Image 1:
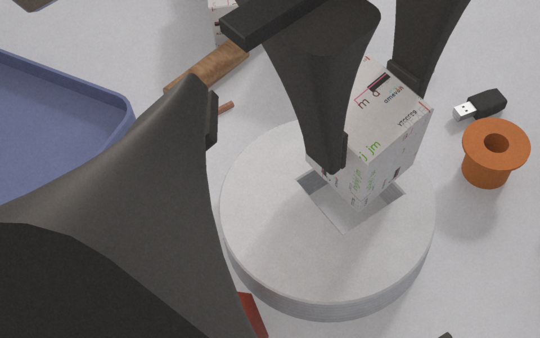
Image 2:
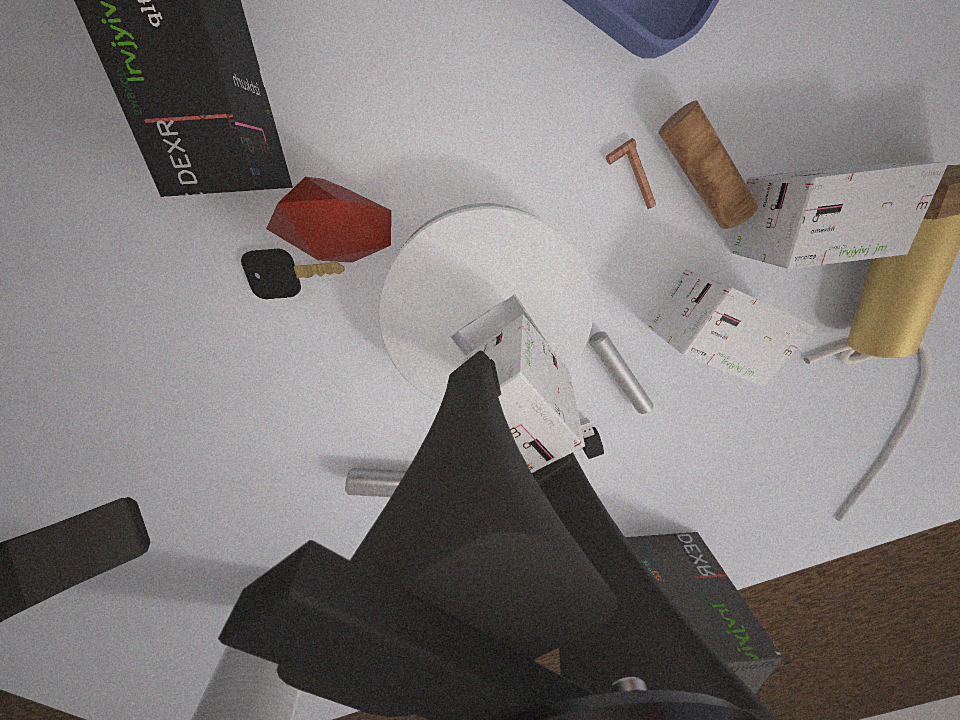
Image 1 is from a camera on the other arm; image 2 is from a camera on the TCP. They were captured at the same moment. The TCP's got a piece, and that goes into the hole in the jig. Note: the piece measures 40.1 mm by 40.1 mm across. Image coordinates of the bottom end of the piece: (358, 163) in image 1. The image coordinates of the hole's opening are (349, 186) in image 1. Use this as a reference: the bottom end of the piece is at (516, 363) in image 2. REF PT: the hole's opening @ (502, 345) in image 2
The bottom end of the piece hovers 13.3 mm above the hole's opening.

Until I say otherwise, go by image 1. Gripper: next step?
Swing the piece's tail end 11° away from the viewer, pivoting on its tip. Twist it 6° clockwise, as seen from its tail end. Move the piece 4 mm to the left and 7 mm toward the viewer. Then push it straight in.
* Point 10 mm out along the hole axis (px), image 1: (350, 176)
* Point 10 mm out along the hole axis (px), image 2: (504, 353)
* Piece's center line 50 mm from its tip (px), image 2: (511, 419)
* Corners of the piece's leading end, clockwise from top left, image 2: (466, 356), (522, 315), (567, 369), (510, 404)
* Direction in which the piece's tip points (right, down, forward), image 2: [0.12, -0.45, 0.88]
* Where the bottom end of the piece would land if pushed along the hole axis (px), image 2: (512, 352)
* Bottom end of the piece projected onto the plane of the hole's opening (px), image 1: (357, 177)

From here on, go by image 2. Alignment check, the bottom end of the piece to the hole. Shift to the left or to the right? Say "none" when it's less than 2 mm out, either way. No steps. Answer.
Left

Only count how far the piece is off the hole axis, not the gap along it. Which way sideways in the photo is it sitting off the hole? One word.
right
